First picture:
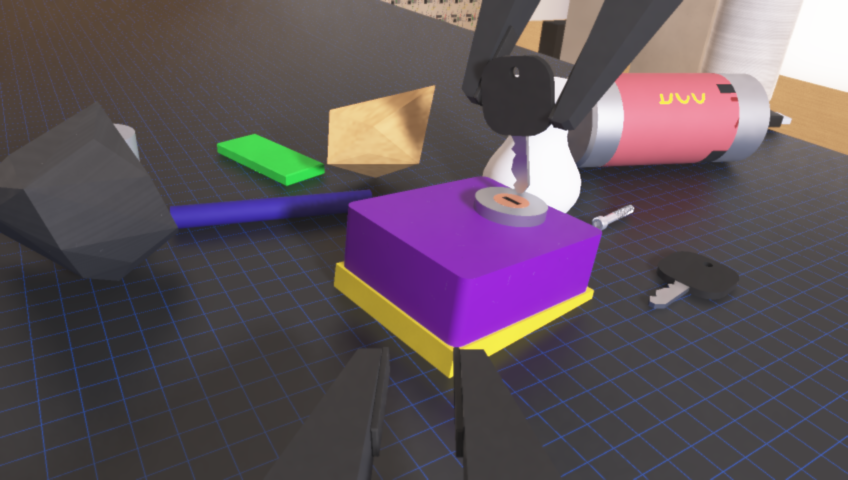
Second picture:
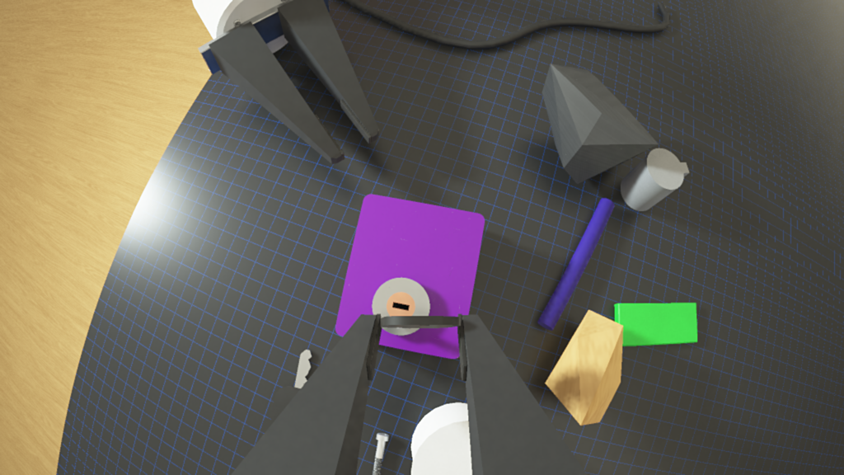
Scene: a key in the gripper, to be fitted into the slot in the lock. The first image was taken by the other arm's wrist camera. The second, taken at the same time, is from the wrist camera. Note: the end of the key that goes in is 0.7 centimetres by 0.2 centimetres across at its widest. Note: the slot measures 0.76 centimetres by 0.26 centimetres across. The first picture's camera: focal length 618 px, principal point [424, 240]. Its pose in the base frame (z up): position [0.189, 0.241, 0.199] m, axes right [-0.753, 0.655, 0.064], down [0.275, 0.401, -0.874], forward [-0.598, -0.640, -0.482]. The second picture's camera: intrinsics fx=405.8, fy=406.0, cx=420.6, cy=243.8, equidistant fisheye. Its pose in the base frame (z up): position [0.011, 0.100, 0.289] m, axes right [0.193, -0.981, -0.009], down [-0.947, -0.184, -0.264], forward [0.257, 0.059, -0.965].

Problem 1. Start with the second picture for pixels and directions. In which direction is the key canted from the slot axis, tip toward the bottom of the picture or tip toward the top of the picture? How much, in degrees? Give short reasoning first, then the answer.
Tip at [403, 326]
30 mm back along its center line: [416, 323]
If it were straight, that would be at [398, 327]
The difference has a component of 4.5 px toward the top of the picture
At about 2.64 px/mm, that's 4.5 / 2.64 = 1.7 mm
Its tail end leans asin(1.7 / 30) = 3° that way, so its tip points toward the bottom of the picture
Final answer: down, 3°
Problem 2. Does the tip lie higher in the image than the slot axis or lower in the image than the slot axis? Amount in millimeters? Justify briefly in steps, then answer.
Tip at [403, 326], slot at [400, 306]
Gap along the axis ≈ 0.4 mm
Pushed straight in, it lands at [403, 326]
Its miss has a component of 20.2 px toward the bottom of the picture
Scale that way ≈ 2.21 px/mm
Offset = 20.2 / 2.21 = 9.1 mm
Final answer: lower, 9.1 mm
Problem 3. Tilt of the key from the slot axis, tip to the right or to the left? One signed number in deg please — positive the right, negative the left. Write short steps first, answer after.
Tip at [403, 326]
30 mm back along its center line: [416, 323]
If it were straight, that would be at [398, 327]
The difference has a component of 18.1 px to the right
At about 2.65 px/mm, that's 18.1 / 2.65 = 6.8 mm
Its tail end leans asin(6.8 / 30) = 13° that way, so its tip points to the left
Final answer: -13
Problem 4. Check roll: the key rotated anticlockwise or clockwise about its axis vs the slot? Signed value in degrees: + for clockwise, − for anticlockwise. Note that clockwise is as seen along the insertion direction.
-11
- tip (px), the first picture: [521, 192]
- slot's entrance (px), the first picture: [511, 200]
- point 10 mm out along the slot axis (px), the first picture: [516, 174]
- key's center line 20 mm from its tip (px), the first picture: [518, 139]
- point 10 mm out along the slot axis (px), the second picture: [399, 305]
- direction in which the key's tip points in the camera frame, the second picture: [-0.20, 0.24, 0.95]
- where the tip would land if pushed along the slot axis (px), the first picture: [520, 193]
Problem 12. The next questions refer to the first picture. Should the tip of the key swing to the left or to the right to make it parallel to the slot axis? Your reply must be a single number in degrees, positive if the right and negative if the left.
-13
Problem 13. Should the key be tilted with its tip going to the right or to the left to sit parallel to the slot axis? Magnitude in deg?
left, 13°
